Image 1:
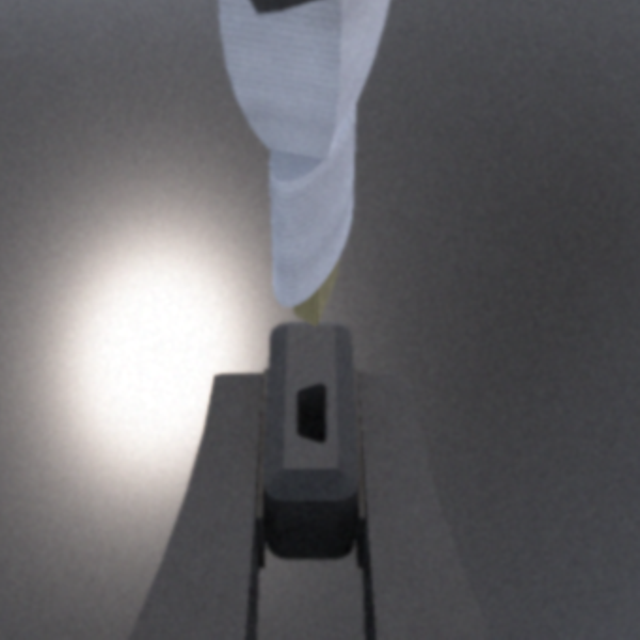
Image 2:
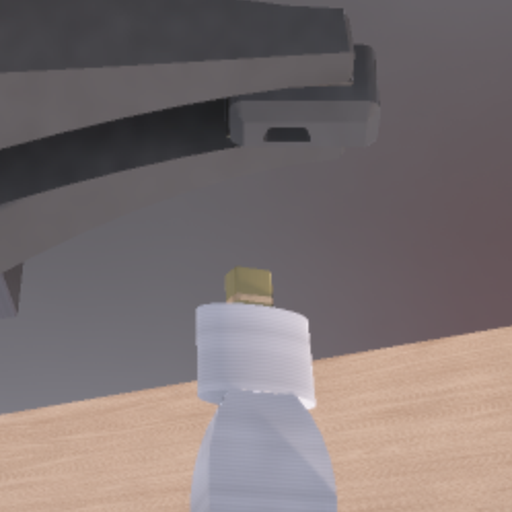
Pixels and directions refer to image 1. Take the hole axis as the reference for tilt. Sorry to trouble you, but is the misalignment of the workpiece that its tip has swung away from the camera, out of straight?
No
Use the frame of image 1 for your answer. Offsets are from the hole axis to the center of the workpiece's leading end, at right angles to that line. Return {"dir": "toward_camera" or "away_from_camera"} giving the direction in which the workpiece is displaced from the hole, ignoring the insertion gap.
{"dir": "toward_camera"}
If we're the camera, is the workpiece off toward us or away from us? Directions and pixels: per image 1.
toward us
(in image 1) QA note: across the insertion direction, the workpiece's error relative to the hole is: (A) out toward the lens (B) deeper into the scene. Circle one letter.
A
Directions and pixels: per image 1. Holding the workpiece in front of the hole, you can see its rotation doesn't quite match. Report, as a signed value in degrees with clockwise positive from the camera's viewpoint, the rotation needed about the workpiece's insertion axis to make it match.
-18 degrees
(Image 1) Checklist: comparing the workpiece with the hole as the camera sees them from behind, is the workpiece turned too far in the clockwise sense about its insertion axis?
Yes
